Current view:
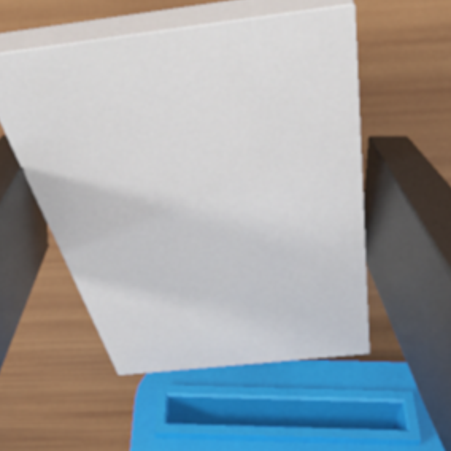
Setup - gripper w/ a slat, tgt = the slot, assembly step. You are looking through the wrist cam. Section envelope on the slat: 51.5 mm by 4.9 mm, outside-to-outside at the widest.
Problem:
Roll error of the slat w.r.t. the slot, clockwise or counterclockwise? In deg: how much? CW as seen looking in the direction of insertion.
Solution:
1° counterclockwise
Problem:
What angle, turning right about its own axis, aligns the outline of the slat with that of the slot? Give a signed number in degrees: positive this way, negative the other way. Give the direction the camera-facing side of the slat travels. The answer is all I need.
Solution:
-1
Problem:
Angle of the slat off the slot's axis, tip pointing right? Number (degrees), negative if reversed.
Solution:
+10
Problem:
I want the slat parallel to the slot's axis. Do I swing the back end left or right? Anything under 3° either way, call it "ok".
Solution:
right
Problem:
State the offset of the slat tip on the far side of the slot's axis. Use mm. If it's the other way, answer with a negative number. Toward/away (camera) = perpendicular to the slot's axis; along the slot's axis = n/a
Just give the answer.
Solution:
+0.1
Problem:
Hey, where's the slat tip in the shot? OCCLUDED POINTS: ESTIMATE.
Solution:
(241, 354)
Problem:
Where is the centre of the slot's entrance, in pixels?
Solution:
(285, 411)
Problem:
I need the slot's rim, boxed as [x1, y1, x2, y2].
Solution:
[166, 395, 407, 428]
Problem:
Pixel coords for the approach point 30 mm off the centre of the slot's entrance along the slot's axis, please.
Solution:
(297, 338)
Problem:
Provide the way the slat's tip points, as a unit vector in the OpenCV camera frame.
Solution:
[0.17, 0.71, 0.68]
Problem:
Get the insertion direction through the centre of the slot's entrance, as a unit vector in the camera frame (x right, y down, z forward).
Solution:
[0.00, 0.72, 0.70]
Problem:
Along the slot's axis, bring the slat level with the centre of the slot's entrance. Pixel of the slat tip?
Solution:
(237, 403)
